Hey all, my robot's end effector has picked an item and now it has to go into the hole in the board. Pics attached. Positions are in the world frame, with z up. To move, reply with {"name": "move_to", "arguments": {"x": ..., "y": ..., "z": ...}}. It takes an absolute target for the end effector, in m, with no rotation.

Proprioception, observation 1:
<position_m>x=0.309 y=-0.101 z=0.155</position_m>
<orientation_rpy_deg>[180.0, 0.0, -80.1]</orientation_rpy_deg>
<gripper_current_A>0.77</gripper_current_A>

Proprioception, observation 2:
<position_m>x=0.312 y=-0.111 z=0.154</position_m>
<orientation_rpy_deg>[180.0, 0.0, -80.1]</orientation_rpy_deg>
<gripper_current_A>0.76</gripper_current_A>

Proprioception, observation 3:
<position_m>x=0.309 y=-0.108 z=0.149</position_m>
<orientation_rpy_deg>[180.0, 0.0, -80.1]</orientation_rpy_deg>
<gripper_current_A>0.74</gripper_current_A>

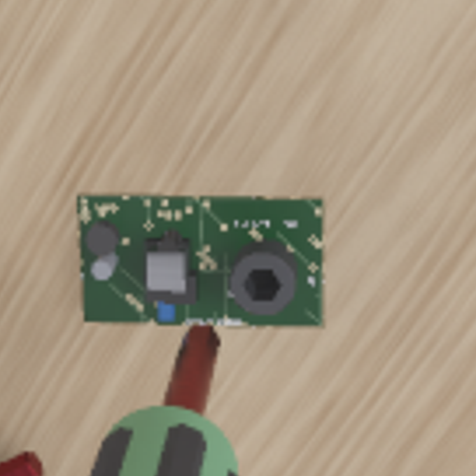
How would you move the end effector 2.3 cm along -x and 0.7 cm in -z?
{"name": "move_to", "arguments": {"x": 0.286, "y": -0.108, "z": 0.142}}
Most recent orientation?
[180.0, 0.0, -80.1]
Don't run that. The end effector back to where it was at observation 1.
{"name": "move_to", "arguments": {"x": 0.309, "y": -0.101, "z": 0.155}}
